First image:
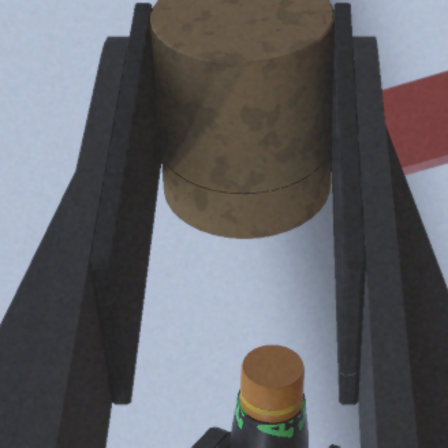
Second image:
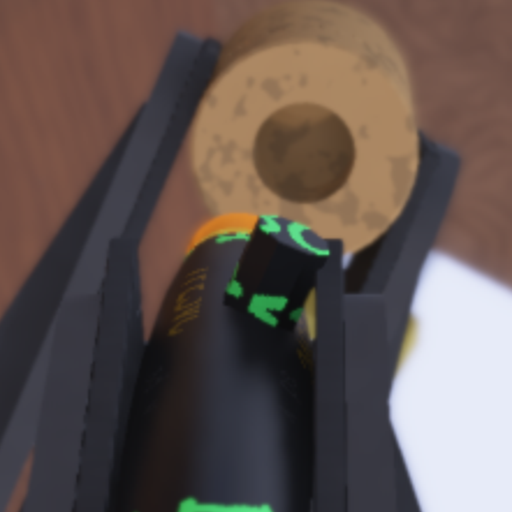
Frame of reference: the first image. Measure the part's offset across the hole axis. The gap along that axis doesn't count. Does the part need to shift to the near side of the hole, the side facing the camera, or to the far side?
far

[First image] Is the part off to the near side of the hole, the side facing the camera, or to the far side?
near

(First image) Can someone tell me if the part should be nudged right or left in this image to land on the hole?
It should be nudged left.

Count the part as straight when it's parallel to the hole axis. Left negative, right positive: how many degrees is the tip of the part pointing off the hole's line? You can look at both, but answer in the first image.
3°

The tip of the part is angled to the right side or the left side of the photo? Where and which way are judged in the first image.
It is angled to the right side.

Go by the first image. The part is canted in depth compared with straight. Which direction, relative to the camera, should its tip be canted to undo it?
Toward the camera

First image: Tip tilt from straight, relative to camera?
4° away from the camera.

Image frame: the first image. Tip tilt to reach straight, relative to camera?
4° toward the camera.
